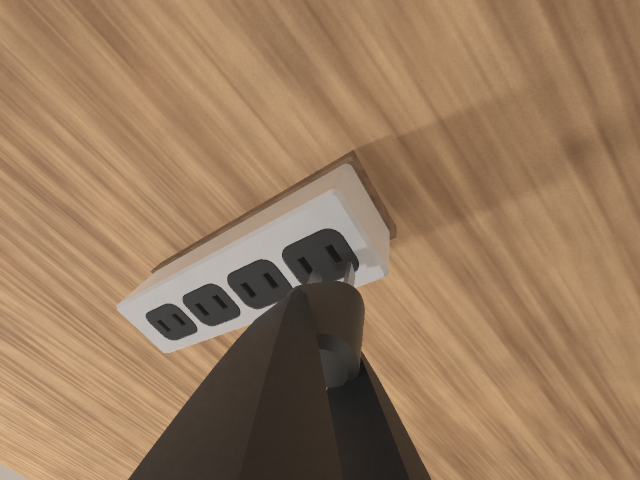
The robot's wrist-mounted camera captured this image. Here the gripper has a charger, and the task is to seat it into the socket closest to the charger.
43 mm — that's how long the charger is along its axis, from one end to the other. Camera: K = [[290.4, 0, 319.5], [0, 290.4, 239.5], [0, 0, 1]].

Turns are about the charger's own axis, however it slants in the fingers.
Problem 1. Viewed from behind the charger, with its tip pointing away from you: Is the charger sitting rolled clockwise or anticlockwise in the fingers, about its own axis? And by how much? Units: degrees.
Clockwise, 24 degrees

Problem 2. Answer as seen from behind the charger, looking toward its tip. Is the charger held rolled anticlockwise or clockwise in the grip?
Clockwise

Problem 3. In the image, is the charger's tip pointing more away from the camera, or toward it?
Away

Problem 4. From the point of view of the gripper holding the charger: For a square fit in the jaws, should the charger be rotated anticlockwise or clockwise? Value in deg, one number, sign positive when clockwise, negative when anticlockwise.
-24
